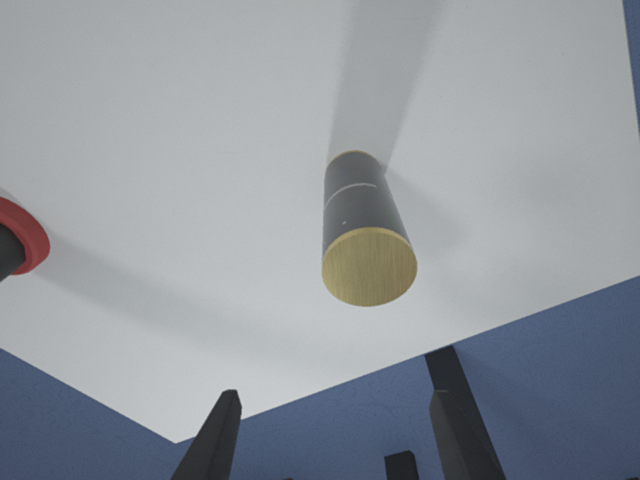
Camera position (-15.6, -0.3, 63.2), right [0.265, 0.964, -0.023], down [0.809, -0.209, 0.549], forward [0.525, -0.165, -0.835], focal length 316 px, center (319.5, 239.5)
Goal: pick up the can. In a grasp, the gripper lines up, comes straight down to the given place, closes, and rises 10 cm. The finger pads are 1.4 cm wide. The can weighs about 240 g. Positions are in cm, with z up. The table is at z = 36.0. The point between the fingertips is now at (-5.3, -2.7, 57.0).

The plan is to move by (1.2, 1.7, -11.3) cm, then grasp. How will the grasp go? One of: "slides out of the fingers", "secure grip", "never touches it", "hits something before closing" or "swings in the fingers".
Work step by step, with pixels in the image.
Open fingertips: (310, 238) and (411, 237)
Their height above the table: 9.7 cm
Way in: clear.
The fingers overlap it by 3.7 cm from their tips.
Width at the pads: 5.2 cm
Once gripped, the pads press on it head-on.
Weight: about 240 g
Center of mass: (359, 214), 0.1 cm horizontally from the middle of where it's gripped
The pads can hold that.
Answer: secure grip
